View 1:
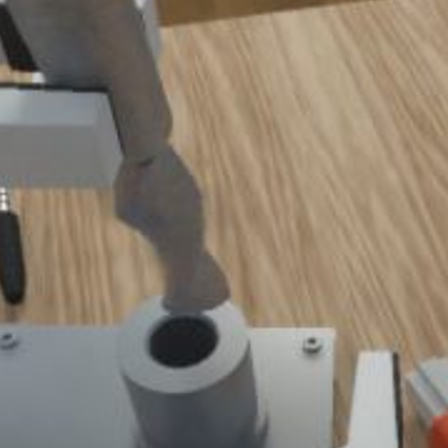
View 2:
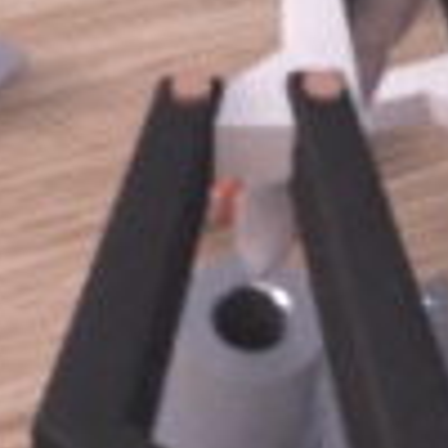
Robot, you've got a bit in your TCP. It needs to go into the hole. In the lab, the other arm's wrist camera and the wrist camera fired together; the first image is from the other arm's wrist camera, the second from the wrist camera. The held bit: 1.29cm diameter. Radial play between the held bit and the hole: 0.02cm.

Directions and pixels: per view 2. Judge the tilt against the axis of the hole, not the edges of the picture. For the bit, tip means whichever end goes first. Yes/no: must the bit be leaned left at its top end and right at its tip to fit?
yes
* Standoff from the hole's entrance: 12.3 mm
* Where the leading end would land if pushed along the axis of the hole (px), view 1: (204, 341)
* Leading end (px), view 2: (252, 248)
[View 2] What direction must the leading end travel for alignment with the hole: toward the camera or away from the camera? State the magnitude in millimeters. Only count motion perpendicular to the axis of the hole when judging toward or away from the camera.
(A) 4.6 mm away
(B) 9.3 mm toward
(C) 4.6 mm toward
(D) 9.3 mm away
C
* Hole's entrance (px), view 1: (182, 338)
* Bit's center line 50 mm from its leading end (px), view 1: (130, 139)
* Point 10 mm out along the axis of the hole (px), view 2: (252, 278)
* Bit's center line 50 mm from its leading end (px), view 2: (358, 33)
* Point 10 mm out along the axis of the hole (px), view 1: (174, 305)
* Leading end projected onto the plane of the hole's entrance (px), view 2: (250, 293)
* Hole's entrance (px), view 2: (250, 315)
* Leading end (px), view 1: (196, 299)
